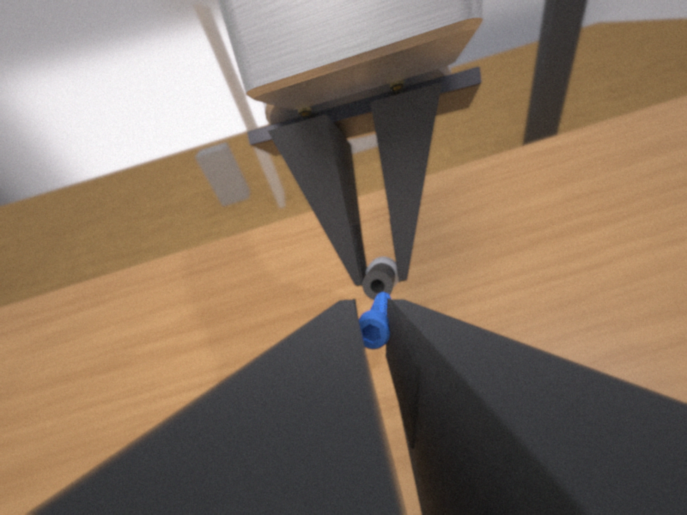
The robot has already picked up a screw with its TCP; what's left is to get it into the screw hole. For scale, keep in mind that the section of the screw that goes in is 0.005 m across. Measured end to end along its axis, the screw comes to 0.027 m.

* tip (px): (383, 299)
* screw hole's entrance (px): (377, 286)
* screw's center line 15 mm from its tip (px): (377, 315)
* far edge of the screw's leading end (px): (380, 306)
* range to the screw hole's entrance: 10.9 cm
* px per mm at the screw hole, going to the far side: 2.6
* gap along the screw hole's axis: 19.0 mm
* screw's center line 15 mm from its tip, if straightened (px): (377, 318)
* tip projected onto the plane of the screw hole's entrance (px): (388, 283)
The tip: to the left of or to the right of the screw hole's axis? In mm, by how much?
3.6 mm right
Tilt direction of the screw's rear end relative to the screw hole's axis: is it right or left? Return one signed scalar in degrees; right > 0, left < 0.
-1
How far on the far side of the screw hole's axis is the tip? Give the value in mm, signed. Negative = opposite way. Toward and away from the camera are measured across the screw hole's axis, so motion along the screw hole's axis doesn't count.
-2.5
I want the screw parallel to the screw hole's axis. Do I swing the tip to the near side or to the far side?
near side
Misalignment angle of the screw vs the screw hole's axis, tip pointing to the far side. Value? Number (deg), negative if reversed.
2
